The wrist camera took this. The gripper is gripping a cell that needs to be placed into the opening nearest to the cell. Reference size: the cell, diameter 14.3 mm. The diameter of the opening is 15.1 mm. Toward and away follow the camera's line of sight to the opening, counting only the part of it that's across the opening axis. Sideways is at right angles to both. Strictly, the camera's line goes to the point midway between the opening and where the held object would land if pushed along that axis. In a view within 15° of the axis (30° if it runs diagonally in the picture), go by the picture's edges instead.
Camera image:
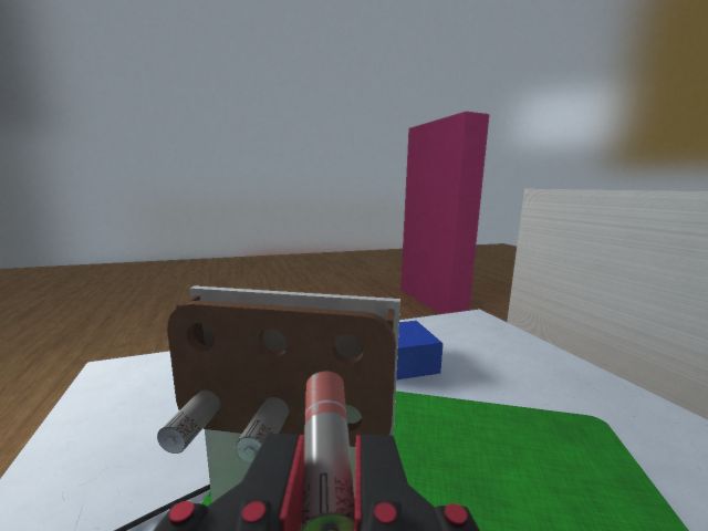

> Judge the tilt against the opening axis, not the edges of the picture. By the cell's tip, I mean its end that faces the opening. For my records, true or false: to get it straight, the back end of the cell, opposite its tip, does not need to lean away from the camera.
True

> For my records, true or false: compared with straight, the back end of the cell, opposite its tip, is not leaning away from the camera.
False

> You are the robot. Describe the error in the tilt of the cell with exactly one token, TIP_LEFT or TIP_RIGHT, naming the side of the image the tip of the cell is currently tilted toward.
TIP_LEFT

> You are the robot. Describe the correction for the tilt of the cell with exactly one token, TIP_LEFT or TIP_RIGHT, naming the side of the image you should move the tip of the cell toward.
TIP_RIGHT

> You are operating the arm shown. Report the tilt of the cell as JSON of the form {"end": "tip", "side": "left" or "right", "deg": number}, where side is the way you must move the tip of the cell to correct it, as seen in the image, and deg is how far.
{"end": "tip", "side": "right", "deg": 19}

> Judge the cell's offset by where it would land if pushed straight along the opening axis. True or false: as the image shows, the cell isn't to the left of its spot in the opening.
False

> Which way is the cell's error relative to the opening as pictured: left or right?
Left
